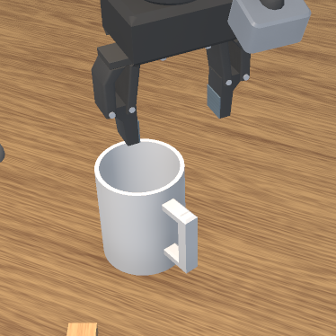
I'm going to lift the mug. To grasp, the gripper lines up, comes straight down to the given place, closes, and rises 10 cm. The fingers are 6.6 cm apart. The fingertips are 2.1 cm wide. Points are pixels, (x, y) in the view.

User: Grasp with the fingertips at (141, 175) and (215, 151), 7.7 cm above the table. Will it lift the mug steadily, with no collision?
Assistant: Yes.
